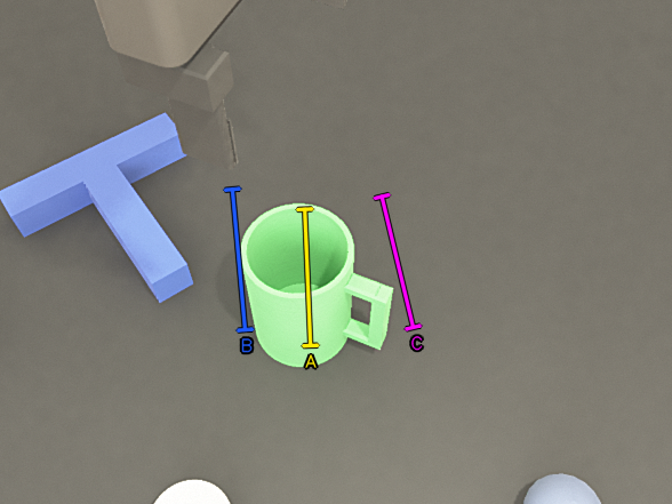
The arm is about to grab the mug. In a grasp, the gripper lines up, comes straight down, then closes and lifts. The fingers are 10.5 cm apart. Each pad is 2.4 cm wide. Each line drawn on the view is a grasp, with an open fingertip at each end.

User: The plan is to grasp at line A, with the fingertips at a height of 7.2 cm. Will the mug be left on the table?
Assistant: No
